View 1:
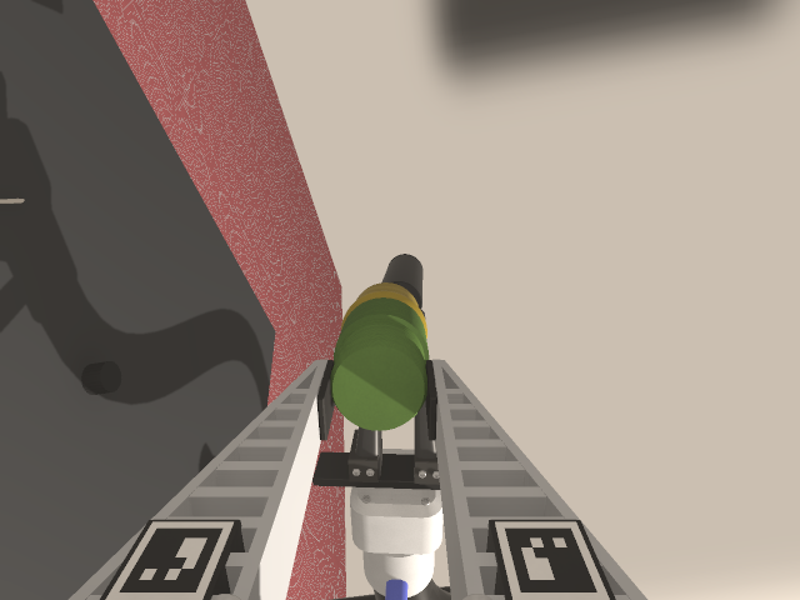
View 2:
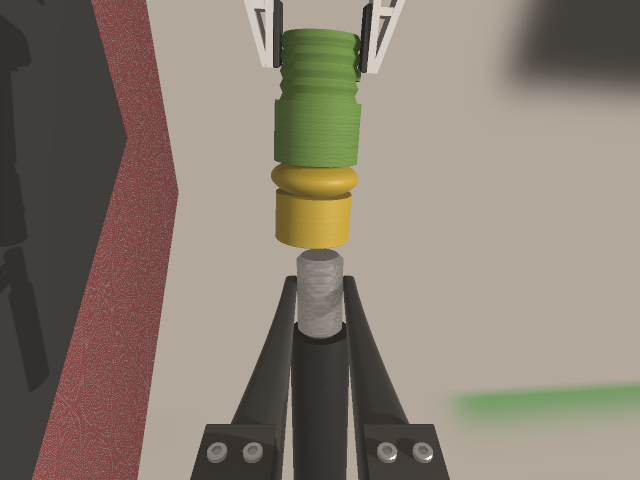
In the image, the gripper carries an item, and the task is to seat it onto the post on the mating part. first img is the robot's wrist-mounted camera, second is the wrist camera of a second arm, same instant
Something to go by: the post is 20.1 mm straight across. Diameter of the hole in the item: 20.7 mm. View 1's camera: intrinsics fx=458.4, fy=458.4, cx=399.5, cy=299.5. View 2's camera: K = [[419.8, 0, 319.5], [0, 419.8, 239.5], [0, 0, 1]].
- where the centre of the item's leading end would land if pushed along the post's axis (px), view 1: x=387, y=311
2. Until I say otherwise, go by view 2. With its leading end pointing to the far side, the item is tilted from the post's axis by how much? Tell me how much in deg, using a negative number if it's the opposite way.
0
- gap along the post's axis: 5.8 mm
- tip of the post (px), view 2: x=319, y=254
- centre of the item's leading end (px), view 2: x=311, y=237
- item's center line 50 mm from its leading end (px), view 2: x=317, y=118
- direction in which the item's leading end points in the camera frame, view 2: [-0.05, 0.95, 0.31]
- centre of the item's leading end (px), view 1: x=386, y=315
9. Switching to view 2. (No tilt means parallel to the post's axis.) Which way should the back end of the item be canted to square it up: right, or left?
It should be canted left.
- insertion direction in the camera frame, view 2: [0.00, 0.95, 0.30]
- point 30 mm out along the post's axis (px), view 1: x=389, y=345
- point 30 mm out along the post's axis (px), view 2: x=319, y=184
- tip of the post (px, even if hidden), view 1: x=394, y=324
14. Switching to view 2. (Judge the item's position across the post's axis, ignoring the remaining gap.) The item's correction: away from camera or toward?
Toward the camera.
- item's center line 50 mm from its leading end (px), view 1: x=382, y=353
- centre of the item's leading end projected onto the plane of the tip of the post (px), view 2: x=311, y=249
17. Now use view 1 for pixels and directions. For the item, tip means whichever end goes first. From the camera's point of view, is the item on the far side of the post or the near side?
The near side
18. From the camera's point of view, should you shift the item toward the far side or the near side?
The far side
